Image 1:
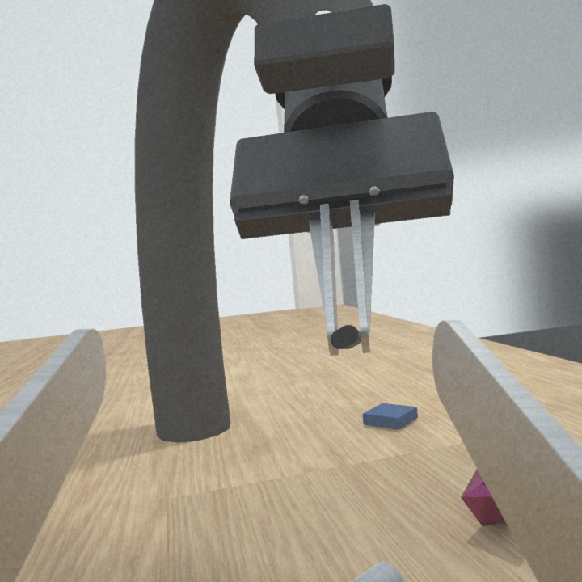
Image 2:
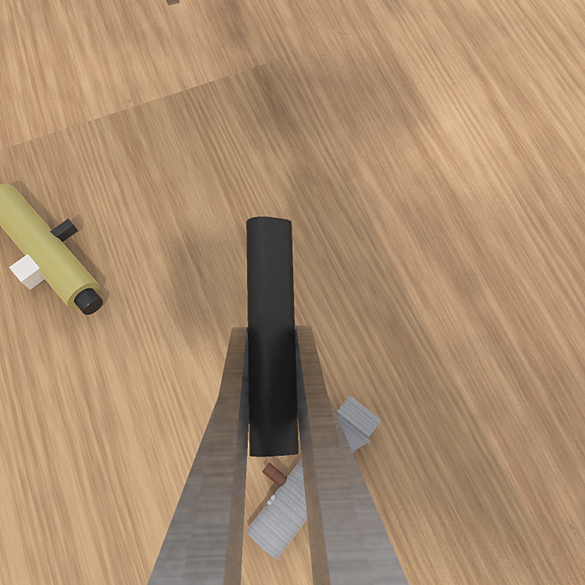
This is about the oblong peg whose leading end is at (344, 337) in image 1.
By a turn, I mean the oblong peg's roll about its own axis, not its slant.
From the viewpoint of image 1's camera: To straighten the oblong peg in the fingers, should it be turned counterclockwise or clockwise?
clockwise
